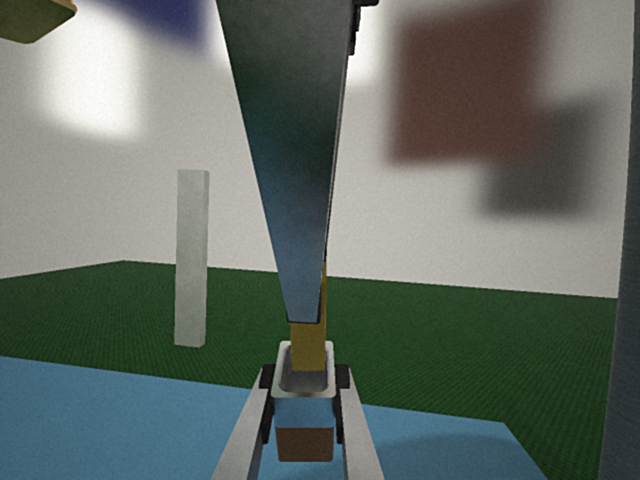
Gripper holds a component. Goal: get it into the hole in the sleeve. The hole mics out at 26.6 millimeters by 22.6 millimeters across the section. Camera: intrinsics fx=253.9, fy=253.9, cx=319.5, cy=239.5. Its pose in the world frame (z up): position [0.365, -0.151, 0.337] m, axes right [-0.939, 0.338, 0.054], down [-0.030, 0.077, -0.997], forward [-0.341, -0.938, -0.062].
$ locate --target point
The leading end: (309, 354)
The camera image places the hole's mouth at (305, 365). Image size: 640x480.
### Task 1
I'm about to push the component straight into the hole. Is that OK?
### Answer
Yes. It's lined up and straight, so guide it straight in.
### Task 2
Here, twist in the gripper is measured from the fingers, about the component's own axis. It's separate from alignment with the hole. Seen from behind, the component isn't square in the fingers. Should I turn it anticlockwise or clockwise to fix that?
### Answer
clockwise
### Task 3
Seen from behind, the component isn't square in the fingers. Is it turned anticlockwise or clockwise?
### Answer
anticlockwise
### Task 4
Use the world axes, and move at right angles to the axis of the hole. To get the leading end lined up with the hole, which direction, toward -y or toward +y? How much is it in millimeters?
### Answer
-y, 2.5 mm
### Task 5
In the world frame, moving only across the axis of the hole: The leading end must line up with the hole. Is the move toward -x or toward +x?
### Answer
+x
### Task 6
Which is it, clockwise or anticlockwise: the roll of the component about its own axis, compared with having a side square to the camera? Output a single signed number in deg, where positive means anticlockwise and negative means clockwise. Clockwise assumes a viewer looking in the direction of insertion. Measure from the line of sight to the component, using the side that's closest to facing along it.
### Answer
-3
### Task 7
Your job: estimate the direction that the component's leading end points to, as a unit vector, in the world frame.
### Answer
[-0.16, -0.29, -0.94]
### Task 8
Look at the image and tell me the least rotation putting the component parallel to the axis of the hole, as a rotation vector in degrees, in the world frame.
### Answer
[0, 0, 0]
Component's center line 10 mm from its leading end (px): (309, 338)
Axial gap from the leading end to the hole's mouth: 9.6 mm
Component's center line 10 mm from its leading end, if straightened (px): (308, 338)
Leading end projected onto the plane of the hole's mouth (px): (309, 368)
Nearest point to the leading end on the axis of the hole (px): (304, 351)
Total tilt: 0°
